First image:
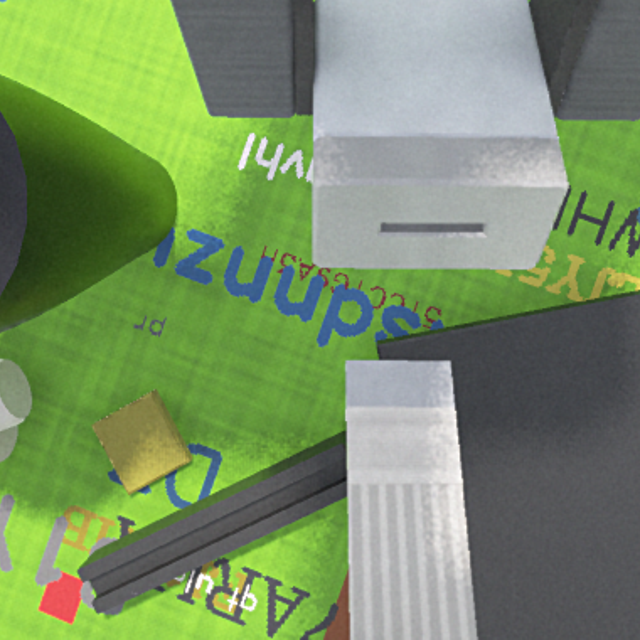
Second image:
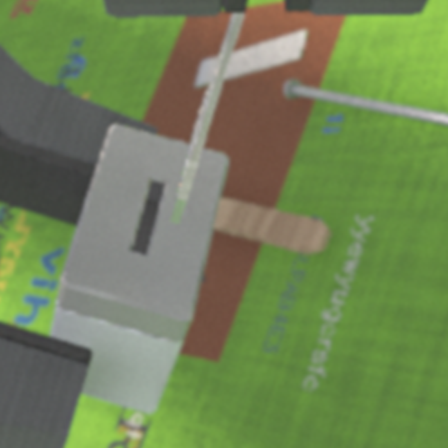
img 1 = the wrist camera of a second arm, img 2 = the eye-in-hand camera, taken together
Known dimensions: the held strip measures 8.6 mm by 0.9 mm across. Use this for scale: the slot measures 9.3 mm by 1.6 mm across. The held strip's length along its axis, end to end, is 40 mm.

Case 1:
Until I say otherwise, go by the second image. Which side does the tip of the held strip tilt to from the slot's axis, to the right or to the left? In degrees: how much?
0 degrees

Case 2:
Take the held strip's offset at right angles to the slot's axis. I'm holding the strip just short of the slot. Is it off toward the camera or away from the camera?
It's off toward the camera.

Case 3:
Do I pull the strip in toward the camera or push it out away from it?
Push it out away from the camera, 3.5 mm.
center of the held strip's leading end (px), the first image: (397, 363)
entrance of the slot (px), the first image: (433, 230)
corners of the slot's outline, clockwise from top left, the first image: (381, 224), (486, 225), (483, 235), (380, 234)
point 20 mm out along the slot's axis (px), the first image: (454, 452)
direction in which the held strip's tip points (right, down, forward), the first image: [0.00, -0.80, 0.61]
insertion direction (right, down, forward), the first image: [0.00, -0.80, 0.60]
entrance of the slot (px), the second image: (149, 215)
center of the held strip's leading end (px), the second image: (184, 186)
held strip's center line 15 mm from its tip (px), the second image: (215, 87)
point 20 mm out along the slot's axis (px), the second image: (183, 97)
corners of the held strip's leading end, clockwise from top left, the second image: (188, 150), (197, 152), (179, 224), (169, 221)
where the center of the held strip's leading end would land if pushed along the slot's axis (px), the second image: (163, 249)
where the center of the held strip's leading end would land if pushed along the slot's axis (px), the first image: (390, 244)
